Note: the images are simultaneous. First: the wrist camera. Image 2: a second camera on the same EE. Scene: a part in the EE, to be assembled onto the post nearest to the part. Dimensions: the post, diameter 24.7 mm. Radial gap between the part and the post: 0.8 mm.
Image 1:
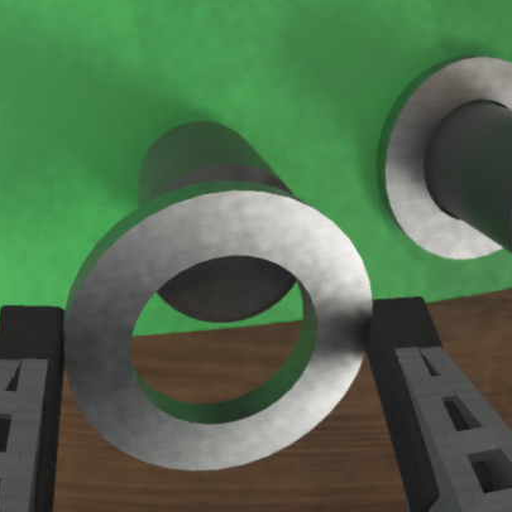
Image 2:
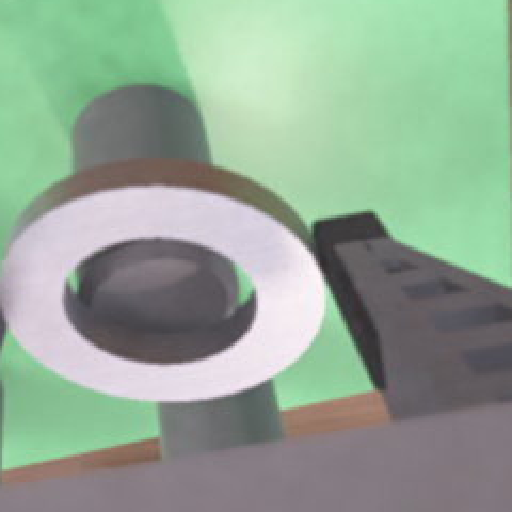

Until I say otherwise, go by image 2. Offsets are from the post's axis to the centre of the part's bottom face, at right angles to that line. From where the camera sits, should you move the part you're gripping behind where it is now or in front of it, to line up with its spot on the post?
Behind
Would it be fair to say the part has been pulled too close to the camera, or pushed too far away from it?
pulled
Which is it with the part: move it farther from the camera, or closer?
Move it farther from the camera, 10.6 mm.
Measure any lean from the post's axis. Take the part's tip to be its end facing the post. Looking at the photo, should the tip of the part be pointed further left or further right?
It should be pointed further left.
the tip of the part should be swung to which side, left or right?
left
